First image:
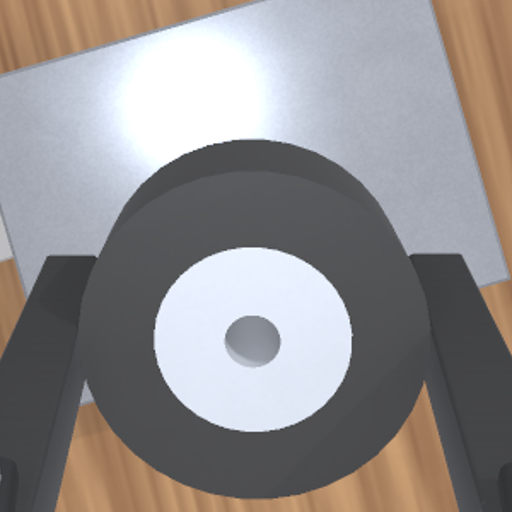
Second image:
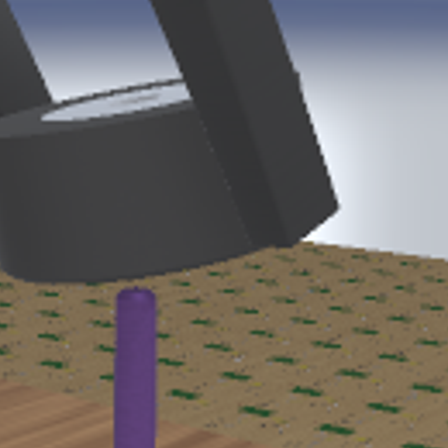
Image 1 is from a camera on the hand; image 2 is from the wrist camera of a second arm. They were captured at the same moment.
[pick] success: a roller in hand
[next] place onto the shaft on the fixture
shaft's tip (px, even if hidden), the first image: (247, 299)
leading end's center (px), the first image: (251, 284)
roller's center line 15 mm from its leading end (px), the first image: (252, 329)
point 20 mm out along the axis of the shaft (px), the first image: (258, 335)
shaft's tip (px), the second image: (136, 289)
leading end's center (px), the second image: (159, 238)
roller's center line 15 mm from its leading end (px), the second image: (139, 126)
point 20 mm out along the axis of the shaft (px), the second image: (135, 136)
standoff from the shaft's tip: 6.4 mm
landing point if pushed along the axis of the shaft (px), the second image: (159, 286)
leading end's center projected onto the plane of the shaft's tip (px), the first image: (248, 275)
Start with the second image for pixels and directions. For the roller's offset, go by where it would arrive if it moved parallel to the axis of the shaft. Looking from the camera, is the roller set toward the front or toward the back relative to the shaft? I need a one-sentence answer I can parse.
It is set toward the back.
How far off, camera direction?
2.1 mm too far from the camera.
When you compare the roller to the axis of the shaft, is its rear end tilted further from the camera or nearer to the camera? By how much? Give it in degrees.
nearer, 3°
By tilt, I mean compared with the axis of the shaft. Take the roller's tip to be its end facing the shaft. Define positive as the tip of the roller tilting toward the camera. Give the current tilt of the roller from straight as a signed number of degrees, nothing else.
-3
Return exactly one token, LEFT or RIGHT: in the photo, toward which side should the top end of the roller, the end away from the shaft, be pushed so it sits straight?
RIGHT
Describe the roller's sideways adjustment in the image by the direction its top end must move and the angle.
Right, 10°
